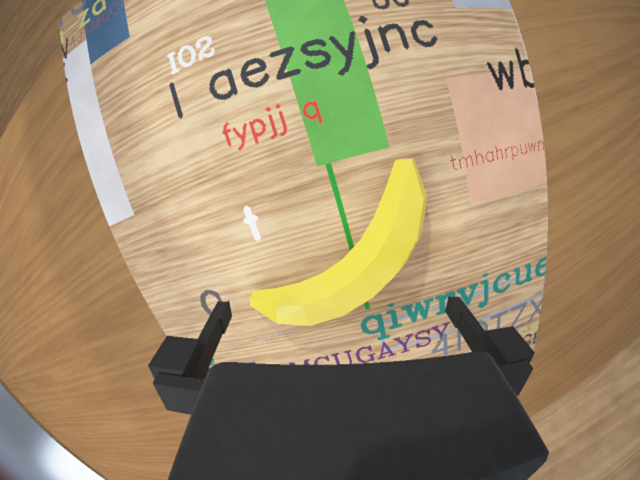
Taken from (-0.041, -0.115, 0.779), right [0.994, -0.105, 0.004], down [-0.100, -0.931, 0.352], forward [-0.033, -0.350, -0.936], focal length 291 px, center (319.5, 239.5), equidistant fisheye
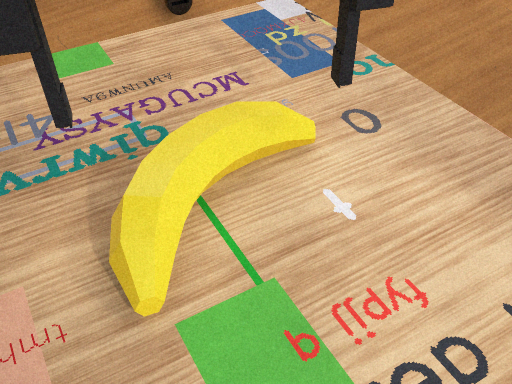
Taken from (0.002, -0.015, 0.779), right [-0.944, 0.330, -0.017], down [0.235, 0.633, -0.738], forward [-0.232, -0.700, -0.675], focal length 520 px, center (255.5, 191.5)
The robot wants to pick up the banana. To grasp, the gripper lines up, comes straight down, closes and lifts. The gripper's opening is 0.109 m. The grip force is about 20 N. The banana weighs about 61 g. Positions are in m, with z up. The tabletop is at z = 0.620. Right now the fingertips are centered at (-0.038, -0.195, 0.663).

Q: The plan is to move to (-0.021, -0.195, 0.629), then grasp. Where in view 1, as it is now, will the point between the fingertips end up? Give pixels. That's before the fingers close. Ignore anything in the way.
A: (367, 272)

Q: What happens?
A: It's held firmly, and lifts cleanly.

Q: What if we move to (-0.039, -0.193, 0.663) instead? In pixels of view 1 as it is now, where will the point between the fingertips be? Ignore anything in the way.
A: (339, 305)

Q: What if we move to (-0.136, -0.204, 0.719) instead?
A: (121, 405)

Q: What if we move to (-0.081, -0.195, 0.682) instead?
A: (247, 340)
